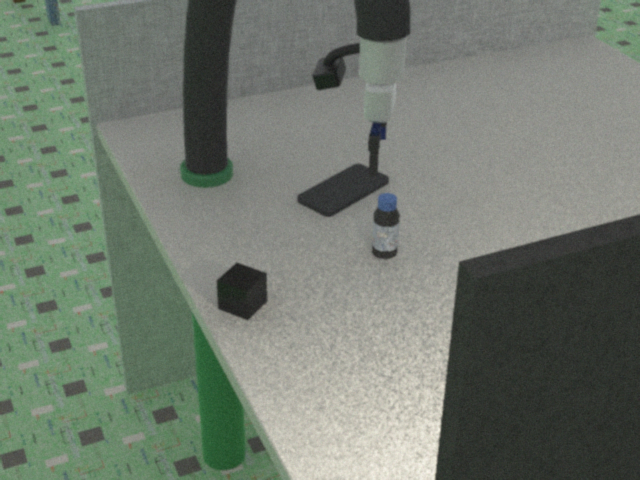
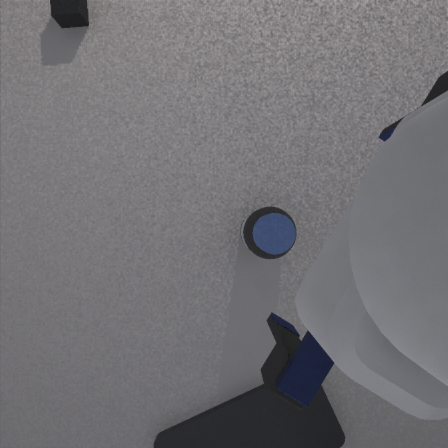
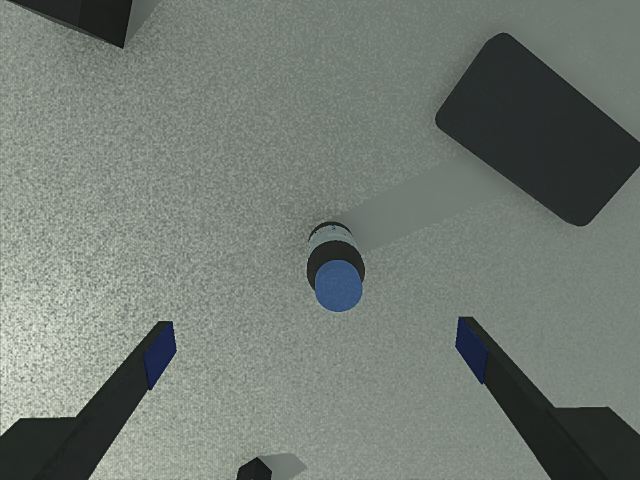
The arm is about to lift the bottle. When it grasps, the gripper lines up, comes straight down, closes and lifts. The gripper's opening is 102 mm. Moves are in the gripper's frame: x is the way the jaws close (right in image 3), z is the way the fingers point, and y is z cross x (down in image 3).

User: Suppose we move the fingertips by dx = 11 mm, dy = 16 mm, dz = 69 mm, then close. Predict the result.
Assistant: The fingers miss it, and close on air.

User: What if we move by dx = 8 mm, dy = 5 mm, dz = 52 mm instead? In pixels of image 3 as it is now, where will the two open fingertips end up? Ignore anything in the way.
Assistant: (232, 288) and (431, 286)

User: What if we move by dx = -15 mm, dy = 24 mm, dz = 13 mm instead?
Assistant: (159, 372) and (404, 368)
